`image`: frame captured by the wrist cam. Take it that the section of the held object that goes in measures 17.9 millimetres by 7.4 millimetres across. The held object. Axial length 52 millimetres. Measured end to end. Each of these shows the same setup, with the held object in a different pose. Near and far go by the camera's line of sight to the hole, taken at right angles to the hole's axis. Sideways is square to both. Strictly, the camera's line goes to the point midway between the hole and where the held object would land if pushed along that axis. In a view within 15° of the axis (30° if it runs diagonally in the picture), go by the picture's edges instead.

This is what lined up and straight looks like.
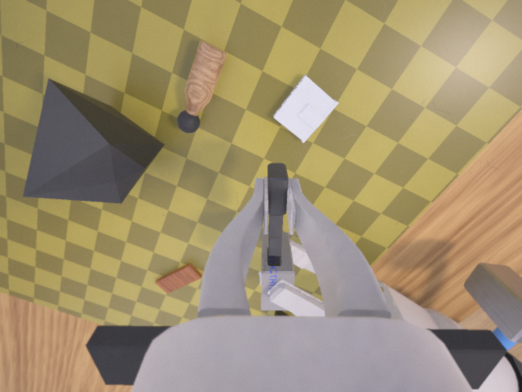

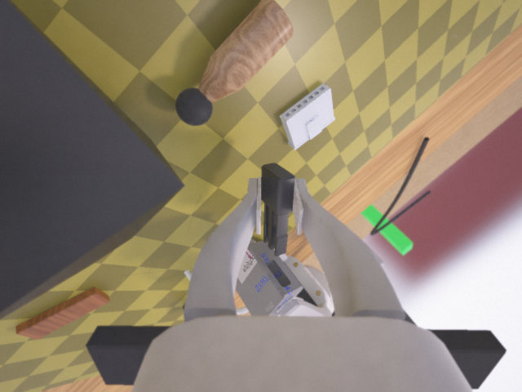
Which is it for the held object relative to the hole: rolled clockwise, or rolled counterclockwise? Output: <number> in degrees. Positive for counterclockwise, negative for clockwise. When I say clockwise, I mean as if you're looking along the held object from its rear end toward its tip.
-13
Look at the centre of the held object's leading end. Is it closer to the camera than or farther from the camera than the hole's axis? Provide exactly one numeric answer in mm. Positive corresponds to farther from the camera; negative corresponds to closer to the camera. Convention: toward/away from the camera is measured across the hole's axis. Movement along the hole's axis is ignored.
5.2
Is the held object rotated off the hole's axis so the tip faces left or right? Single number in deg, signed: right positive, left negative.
25
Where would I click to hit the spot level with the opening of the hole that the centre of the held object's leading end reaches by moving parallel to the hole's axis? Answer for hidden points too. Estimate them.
(267, 257)

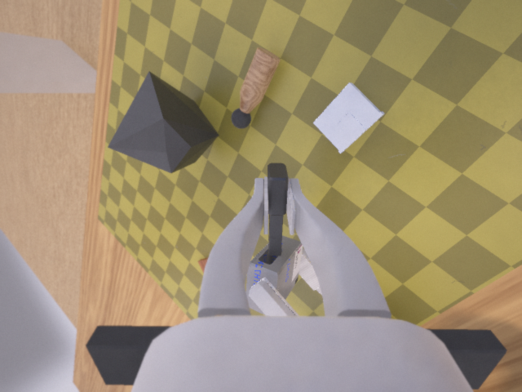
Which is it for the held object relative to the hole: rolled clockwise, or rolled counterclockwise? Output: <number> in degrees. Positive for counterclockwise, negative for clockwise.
28
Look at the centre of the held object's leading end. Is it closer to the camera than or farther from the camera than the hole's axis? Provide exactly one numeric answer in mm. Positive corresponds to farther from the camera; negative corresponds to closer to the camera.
3.2
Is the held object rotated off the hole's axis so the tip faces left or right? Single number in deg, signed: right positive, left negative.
3
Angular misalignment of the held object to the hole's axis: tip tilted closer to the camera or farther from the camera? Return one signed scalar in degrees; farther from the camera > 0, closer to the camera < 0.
6
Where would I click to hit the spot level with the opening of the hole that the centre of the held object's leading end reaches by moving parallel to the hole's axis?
(274, 251)

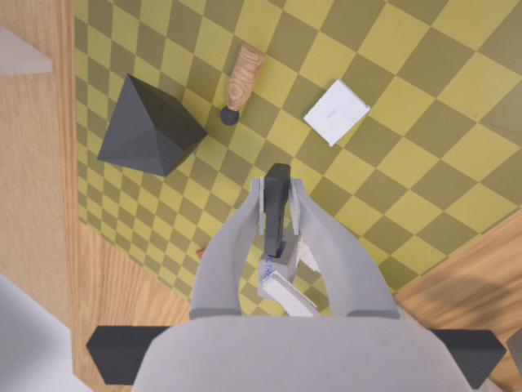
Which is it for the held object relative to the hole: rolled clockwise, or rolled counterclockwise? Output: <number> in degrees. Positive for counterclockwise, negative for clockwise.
3
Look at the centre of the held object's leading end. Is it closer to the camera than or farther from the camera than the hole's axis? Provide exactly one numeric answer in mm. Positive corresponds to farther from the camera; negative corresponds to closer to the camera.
-9.0
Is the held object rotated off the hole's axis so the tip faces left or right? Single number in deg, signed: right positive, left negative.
-1
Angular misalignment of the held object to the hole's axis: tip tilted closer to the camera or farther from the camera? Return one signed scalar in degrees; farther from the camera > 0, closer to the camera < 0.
1
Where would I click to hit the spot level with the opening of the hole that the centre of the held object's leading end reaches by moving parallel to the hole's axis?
(272, 256)

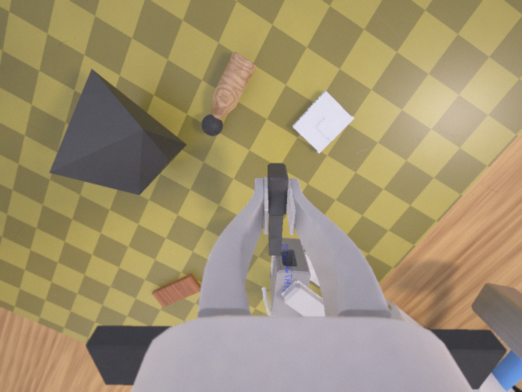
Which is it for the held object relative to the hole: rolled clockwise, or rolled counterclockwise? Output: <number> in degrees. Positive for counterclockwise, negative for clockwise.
0
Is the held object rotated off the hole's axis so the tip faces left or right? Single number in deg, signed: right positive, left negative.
3
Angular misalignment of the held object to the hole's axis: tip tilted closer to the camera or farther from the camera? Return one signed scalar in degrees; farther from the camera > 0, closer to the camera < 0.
9
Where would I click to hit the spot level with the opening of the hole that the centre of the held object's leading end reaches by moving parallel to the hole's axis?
(273, 255)

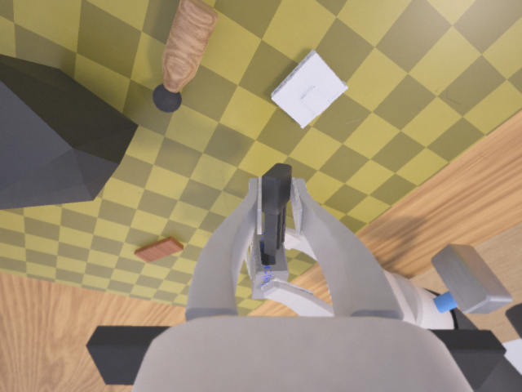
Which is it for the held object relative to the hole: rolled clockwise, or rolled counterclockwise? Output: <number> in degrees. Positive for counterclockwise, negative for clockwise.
-30
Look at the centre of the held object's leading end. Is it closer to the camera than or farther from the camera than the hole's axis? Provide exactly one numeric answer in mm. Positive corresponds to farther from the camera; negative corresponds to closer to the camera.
2.7
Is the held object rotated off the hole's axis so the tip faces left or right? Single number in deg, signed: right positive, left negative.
8
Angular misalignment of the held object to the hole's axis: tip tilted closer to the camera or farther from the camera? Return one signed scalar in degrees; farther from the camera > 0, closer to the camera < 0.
-14
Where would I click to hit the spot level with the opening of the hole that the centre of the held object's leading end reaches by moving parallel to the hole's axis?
(274, 249)

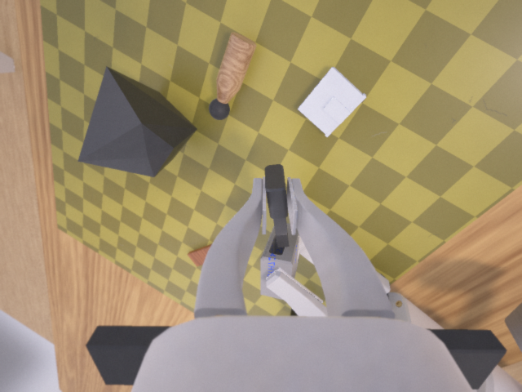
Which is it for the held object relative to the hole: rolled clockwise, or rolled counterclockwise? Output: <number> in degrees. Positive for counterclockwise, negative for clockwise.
15
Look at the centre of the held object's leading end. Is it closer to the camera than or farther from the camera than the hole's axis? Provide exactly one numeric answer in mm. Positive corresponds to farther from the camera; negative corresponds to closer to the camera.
4.1
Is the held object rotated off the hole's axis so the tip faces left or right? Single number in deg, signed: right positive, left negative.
7
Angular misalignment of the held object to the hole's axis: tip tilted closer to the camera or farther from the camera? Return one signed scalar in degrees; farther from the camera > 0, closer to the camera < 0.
14
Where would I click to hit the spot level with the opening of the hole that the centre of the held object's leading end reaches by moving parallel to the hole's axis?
(282, 240)
